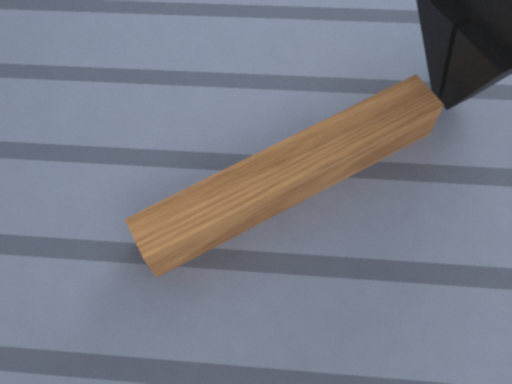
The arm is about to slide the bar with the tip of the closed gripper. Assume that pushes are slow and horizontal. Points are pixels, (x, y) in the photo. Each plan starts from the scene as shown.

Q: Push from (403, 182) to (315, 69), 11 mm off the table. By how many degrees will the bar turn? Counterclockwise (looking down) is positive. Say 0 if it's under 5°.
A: 42

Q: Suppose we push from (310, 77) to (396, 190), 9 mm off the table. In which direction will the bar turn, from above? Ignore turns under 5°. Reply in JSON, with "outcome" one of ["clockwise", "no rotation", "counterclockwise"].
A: {"outcome": "clockwise"}

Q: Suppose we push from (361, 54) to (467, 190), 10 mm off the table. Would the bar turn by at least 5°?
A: Yes

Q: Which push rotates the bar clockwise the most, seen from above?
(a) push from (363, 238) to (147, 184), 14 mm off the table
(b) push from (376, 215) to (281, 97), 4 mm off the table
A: (a)

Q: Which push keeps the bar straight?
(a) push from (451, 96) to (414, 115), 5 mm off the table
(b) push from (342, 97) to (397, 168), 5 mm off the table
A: (a)

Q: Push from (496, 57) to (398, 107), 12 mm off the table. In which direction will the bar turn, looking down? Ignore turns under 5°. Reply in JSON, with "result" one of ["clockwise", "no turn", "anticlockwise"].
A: {"result": "no turn"}

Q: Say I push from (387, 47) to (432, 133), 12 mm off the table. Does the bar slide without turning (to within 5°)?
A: No.

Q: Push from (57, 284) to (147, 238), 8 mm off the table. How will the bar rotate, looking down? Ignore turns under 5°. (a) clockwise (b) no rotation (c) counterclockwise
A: b

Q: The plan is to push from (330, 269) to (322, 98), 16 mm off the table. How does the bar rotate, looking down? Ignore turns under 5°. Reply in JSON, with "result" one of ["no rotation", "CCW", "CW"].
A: {"result": "CCW"}

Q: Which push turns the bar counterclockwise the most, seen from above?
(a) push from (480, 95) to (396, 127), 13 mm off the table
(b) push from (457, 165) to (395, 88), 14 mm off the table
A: (b)
